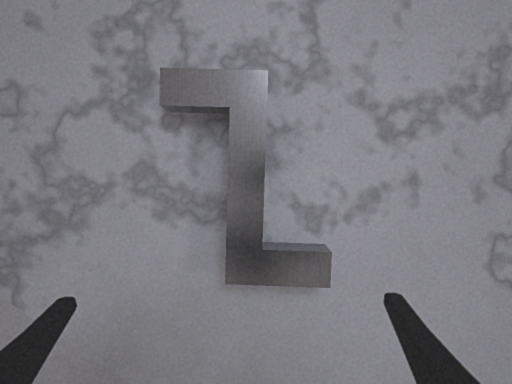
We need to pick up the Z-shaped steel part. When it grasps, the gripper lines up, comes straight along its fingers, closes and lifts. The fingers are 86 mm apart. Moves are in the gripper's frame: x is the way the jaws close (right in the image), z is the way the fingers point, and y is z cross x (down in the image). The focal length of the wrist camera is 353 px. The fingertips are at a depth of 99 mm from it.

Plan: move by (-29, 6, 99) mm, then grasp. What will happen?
It's held firmly, and lifts cleanly.

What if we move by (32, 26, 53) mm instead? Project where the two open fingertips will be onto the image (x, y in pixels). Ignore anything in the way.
(217, 266) and (411, 263)

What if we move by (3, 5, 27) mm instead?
(125, 262) and (367, 258)

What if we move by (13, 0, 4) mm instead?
(125, 293) and (424, 289)

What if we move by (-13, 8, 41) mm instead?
(97, 249) and (313, 246)

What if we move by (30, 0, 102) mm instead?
(219, 174) and (377, 171)

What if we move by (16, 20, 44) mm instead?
(176, 267) and (383, 264)
